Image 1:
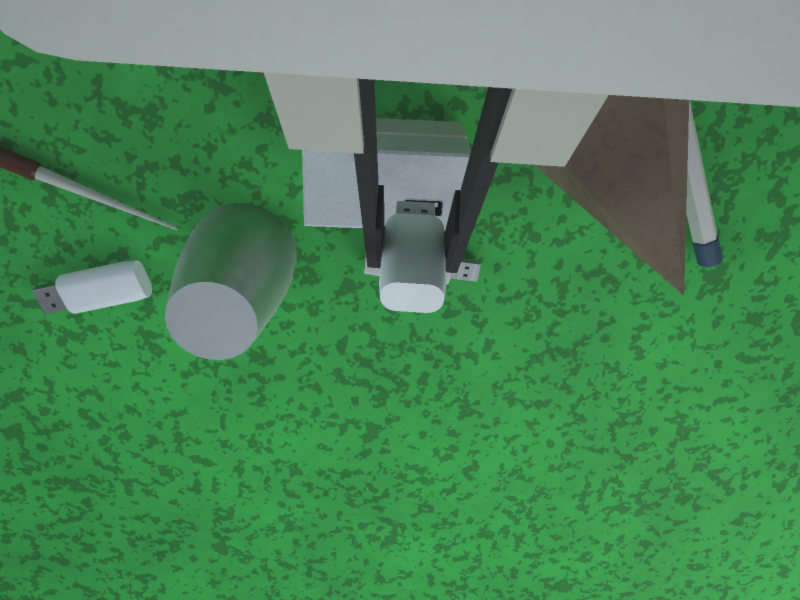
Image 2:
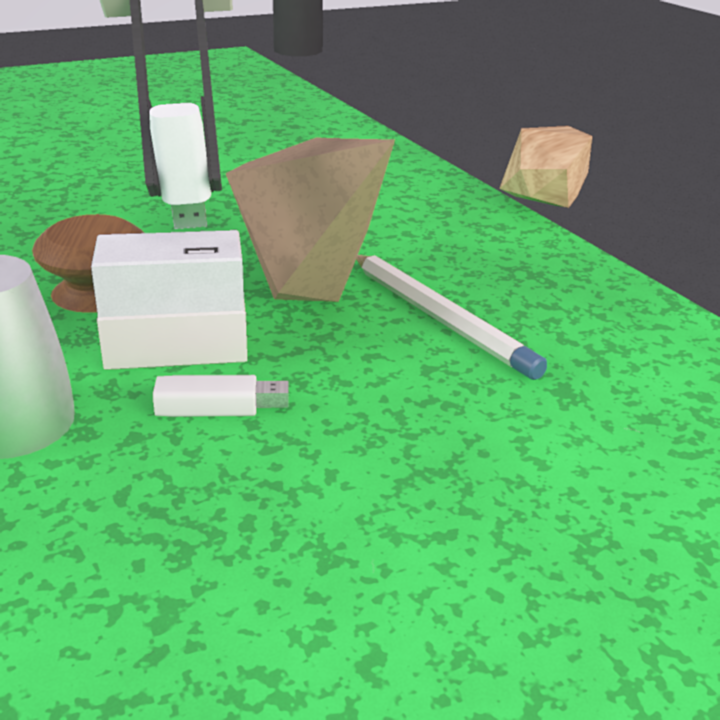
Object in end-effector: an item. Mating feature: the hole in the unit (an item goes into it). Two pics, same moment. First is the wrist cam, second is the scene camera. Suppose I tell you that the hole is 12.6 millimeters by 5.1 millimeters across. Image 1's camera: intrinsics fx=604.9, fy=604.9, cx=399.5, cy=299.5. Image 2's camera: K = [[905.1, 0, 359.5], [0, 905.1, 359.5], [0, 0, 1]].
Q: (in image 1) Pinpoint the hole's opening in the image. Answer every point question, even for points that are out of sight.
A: (423, 207)
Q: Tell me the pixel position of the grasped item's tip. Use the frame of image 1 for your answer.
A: (415, 207)
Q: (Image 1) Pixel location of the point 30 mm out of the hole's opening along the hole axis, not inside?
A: (429, 244)
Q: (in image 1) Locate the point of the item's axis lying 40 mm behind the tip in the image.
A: (412, 283)
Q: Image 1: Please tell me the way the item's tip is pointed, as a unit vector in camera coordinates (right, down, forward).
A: [0.04, -0.62, 0.79]
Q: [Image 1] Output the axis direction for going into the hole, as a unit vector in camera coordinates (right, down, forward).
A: [-0.03, -0.48, 0.88]
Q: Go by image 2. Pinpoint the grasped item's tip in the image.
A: (190, 224)
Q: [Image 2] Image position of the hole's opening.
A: (201, 250)
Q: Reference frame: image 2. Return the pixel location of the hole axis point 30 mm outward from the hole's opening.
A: (196, 174)
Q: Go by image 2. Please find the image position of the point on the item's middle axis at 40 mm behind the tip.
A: (176, 126)
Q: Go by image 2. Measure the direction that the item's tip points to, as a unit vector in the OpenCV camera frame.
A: [0.00, 0.75, 0.67]
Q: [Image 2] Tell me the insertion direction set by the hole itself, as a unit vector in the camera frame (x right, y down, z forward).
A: [-0.03, 0.85, 0.53]
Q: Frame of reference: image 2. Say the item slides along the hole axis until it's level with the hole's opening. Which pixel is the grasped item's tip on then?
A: (192, 247)
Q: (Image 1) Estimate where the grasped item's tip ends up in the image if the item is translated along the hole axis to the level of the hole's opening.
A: (413, 198)
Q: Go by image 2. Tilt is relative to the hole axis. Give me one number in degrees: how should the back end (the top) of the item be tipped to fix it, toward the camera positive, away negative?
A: -10°
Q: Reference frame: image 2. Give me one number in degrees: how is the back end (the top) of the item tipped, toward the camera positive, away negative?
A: +10°
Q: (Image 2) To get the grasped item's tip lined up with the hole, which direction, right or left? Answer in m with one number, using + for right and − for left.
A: 0.0032
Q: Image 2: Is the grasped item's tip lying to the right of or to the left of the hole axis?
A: left
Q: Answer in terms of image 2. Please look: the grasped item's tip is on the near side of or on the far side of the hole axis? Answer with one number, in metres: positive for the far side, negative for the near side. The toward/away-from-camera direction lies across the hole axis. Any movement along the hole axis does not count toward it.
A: 0.0033
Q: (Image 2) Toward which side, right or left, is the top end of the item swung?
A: left
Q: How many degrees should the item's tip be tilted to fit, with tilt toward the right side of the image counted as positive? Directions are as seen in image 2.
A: -4°
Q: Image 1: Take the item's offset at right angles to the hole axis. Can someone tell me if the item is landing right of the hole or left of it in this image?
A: It's landing left of it.
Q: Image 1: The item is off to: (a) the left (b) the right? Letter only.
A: a
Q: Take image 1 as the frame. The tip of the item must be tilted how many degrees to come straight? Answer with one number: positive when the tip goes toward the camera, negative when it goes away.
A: -9°
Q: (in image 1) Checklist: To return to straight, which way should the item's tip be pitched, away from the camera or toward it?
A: The tip should be pitched 9° away from the camera.
